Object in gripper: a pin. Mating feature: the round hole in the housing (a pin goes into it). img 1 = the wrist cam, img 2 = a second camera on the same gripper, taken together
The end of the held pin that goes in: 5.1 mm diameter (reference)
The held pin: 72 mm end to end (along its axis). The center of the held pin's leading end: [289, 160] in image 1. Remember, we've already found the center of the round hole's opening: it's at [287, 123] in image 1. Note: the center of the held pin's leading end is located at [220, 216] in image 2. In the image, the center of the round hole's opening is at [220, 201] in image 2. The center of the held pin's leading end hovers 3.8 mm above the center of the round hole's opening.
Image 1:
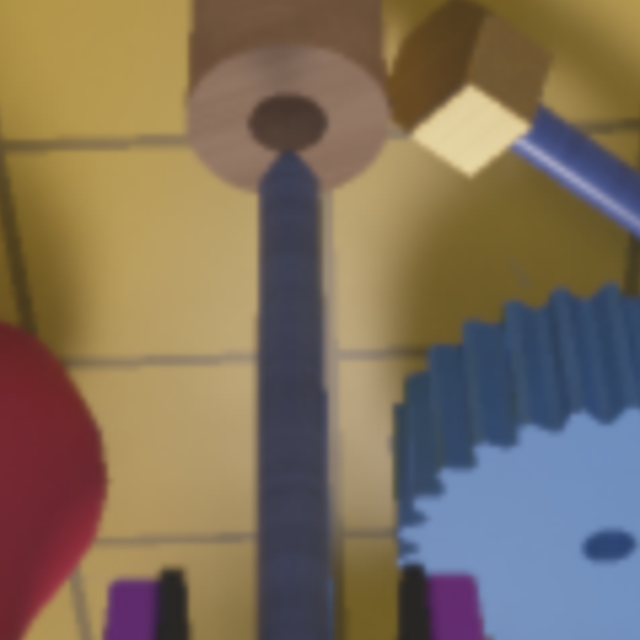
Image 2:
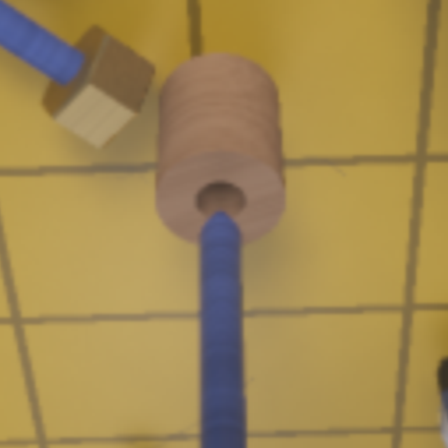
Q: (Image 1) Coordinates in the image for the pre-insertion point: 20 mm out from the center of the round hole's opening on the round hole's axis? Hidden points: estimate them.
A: [290, 299]
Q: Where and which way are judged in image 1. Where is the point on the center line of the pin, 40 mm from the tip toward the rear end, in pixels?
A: [293, 566]
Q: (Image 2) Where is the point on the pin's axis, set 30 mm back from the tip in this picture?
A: [222, 402]
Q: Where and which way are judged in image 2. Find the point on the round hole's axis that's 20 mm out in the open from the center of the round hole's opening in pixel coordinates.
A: [221, 314]
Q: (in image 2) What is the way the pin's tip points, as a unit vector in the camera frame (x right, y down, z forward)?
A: [-0.02, -0.66, 0.75]
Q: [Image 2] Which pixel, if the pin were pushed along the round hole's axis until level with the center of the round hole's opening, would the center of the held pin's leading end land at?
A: [220, 197]
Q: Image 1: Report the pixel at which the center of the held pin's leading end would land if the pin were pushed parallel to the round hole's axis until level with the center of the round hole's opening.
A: [288, 130]
